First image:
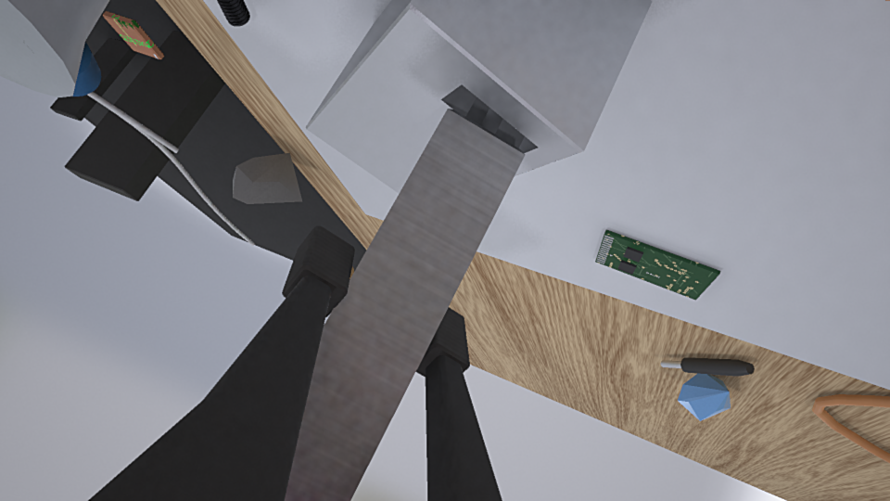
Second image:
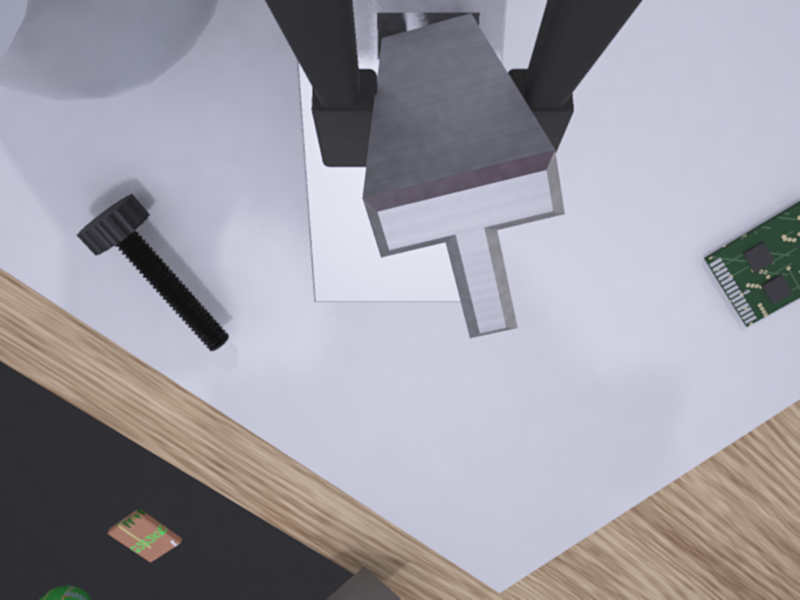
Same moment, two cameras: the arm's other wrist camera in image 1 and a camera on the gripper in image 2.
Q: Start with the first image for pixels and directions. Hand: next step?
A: Turn the grasped workpiece 15 degrees clockwise, as seen from its tail end. Shift the grasped workpiece 1.5 mm left and 1.0 mm towards the camera. Then guide it straight in.
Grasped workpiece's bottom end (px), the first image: (476, 144)
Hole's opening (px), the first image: (475, 131)
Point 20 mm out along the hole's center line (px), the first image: (434, 207)
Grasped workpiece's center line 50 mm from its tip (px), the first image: (363, 353)
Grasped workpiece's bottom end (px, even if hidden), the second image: (436, 70)
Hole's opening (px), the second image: (427, 66)
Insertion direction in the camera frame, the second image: [0.00, -0.50, 0.87]
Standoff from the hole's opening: 2.1 mm
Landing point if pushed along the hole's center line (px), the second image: (435, 68)
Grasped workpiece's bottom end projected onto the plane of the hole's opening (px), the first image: (480, 136)
